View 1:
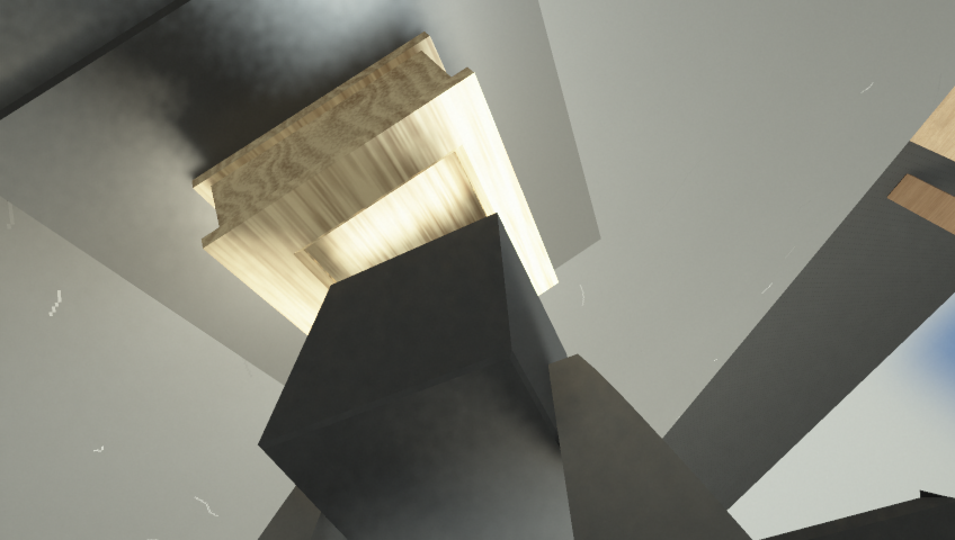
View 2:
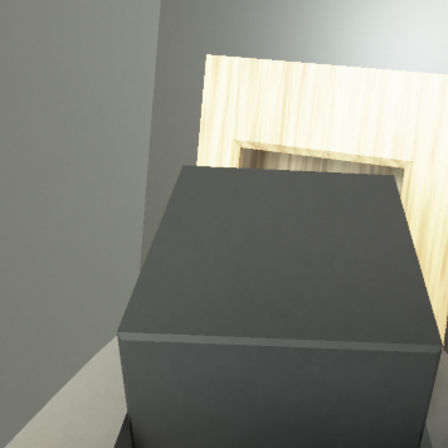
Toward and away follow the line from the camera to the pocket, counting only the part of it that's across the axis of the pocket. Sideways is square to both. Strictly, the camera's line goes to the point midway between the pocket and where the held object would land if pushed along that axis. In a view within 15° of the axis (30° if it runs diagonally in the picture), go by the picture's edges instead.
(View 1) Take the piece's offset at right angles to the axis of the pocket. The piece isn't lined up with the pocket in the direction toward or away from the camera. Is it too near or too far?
Too far

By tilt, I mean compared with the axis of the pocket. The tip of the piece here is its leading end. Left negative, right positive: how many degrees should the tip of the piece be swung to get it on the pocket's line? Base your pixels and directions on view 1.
-19°

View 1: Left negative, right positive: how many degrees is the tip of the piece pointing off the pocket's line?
19°

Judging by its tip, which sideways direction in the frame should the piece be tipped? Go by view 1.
Left

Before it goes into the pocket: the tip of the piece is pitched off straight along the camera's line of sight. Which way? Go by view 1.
Away from the lens

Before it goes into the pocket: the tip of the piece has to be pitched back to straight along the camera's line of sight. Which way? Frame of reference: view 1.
Toward the lens

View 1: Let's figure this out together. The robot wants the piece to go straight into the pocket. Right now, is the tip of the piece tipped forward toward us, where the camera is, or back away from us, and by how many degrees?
Back away from us, 22 degrees.

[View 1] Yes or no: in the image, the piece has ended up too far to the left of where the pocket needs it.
Yes

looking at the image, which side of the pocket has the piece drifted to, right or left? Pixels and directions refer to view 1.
left

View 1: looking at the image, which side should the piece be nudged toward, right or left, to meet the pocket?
right
